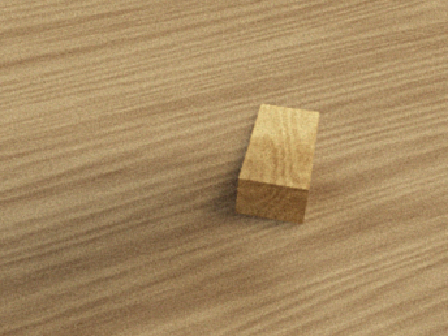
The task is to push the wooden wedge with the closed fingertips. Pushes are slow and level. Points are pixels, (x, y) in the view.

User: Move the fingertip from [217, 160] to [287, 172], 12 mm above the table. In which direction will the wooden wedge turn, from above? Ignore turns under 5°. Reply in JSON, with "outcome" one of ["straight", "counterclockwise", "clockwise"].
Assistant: {"outcome": "counterclockwise"}
